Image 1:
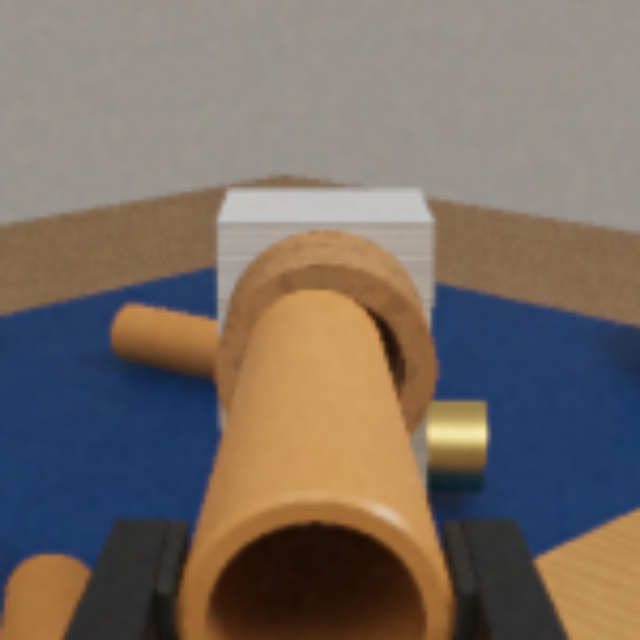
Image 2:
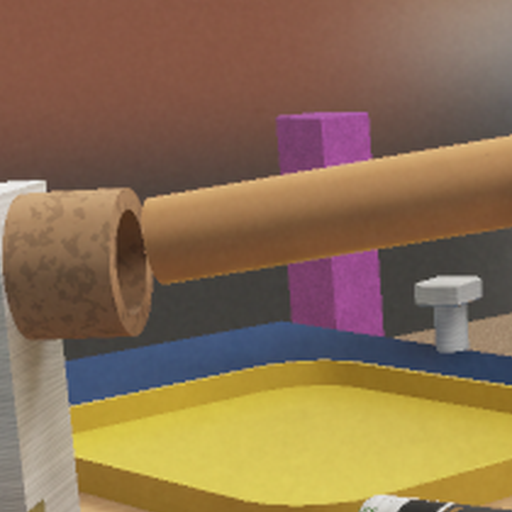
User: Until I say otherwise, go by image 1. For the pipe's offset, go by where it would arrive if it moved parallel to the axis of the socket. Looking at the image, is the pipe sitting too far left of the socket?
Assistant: Yes
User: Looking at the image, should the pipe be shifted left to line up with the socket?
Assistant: No
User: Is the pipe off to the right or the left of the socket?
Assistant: It's off to the left.
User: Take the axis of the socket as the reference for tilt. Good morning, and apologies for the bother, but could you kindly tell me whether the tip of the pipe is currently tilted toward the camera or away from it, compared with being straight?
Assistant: Away
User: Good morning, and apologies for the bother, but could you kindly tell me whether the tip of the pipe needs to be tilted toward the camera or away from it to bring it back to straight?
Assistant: Toward
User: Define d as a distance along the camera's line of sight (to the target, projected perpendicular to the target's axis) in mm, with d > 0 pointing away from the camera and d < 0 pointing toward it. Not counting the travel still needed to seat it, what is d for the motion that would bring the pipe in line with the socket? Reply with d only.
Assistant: 6
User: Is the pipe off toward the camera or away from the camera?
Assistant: toward the camera
